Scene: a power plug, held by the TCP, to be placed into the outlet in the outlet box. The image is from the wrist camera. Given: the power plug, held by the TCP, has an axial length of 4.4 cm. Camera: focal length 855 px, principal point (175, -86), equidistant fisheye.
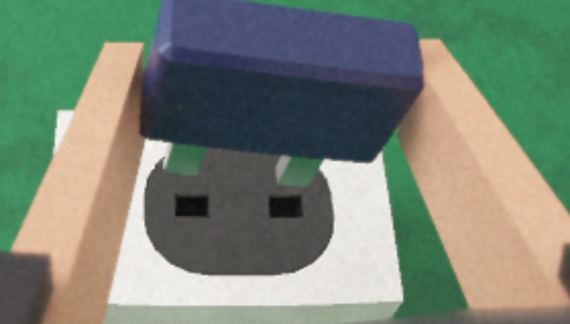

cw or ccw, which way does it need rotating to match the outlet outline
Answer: ccw
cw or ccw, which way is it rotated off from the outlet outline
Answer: cw
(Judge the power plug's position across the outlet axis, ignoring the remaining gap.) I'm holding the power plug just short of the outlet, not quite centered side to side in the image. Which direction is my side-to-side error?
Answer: Leftward.
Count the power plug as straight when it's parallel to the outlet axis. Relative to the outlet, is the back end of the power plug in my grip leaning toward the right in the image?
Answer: Yes
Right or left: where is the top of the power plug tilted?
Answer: right
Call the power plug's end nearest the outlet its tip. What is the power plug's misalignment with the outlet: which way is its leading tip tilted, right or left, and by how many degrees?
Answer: Left, 7 degrees
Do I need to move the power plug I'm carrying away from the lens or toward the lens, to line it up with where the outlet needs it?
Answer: I need to move it away from the lens.
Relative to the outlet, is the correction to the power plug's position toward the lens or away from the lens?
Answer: Away from the lens
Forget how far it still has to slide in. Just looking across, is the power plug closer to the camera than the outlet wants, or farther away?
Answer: closer
